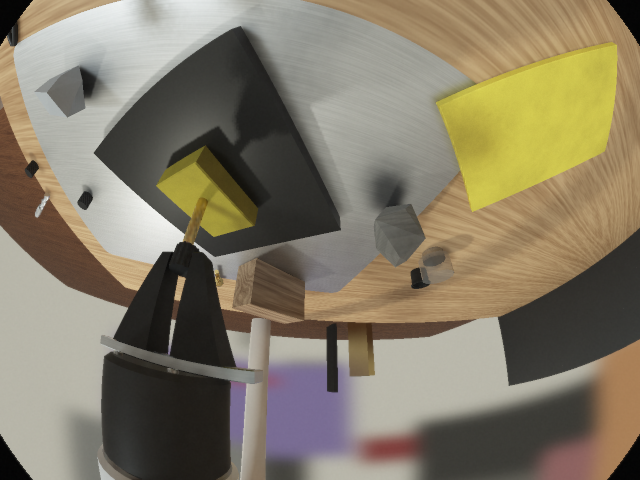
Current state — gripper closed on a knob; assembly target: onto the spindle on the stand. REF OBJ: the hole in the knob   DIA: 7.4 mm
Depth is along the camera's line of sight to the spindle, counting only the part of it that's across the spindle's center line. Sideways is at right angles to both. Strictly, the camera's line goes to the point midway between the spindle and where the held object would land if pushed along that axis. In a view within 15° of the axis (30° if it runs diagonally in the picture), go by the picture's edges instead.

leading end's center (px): (188, 249)
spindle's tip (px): (187, 244)
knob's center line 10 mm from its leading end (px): (183, 264)
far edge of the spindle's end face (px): (186, 247)
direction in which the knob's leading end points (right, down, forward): [-0.01, -0.79, 0.61]
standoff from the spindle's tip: 3.3 mm
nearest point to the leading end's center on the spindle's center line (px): (186, 249)
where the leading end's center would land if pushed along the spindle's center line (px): (190, 244)
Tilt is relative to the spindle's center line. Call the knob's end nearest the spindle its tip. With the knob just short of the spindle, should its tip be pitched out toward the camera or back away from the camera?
Out toward the camera
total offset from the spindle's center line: 1.7 mm
